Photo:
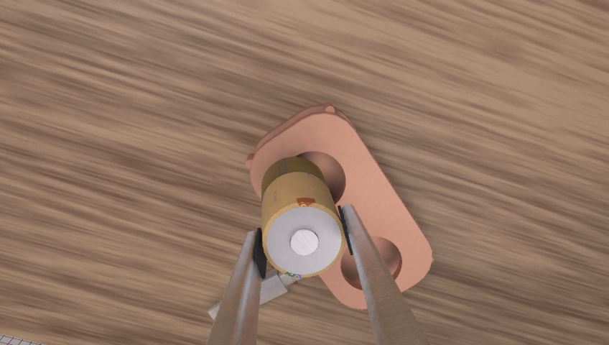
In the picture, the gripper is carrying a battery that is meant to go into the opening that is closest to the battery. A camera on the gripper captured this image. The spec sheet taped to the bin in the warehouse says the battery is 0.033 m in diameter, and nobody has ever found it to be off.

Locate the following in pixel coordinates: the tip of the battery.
[293, 187]
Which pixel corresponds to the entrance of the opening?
[313, 182]
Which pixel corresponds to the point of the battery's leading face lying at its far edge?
[296, 216]
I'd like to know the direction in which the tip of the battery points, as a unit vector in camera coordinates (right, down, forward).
[-0.09, -0.32, 0.94]
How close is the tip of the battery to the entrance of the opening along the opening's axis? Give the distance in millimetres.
1.0 mm
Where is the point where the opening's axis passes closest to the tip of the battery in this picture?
[313, 183]
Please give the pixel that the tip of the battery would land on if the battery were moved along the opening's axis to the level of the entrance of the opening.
[293, 186]
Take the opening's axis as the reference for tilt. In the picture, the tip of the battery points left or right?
left
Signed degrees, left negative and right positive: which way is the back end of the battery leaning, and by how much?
+3°
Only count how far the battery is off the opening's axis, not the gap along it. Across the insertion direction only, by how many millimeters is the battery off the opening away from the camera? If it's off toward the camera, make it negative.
+1.3 mm
